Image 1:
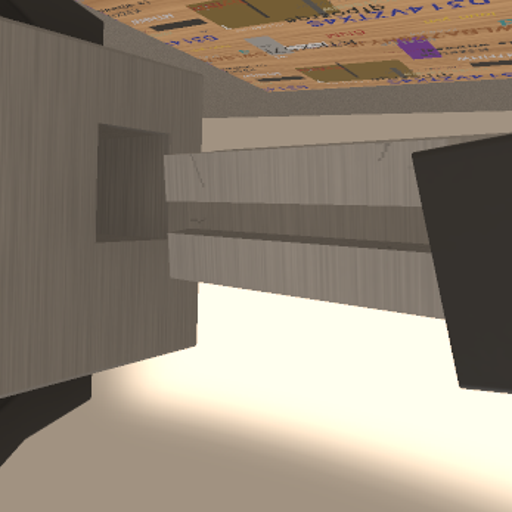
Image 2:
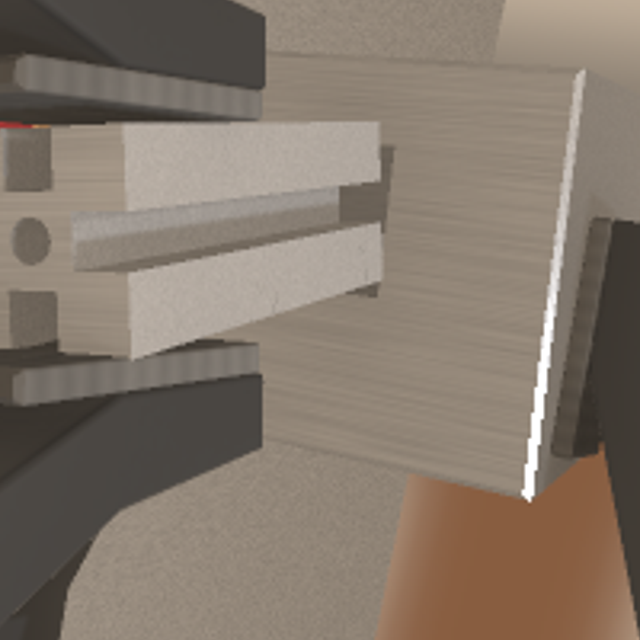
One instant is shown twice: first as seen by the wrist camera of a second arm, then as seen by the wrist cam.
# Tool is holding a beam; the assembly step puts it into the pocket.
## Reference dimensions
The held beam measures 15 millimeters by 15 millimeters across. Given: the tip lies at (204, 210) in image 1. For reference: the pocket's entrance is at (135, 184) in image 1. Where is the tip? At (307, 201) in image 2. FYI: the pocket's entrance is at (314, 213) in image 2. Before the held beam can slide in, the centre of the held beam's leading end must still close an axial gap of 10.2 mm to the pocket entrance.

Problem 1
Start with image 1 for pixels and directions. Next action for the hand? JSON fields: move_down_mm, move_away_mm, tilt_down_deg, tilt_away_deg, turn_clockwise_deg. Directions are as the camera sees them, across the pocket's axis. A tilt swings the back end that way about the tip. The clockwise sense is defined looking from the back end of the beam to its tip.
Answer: {"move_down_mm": -3.3, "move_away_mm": -1.5, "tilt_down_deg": 0, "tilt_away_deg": 3, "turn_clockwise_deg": 7}

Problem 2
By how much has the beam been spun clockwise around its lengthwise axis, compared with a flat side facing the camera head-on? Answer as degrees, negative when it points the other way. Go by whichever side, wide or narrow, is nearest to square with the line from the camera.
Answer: -8

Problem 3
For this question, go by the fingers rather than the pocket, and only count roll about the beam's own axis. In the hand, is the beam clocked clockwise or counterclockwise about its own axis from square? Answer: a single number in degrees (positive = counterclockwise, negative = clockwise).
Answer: 0
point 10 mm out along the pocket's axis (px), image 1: (196, 184)
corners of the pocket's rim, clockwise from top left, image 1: (98, 122), (170, 133), (167, 239), (95, 242)
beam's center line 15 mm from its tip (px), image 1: (319, 214)
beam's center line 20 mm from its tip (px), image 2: (213, 215)
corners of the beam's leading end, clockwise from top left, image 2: (236, 127), (379, 122), (382, 280), (240, 276)
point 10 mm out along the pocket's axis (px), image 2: (276, 214)
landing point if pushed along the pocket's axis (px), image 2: (345, 202)
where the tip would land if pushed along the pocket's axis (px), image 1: (141, 208)

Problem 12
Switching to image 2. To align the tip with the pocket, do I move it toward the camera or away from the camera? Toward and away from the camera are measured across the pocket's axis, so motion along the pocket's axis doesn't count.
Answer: away

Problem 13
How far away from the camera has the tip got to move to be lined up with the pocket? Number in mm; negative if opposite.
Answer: 3.4

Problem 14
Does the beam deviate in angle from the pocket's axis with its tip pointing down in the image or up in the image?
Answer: up
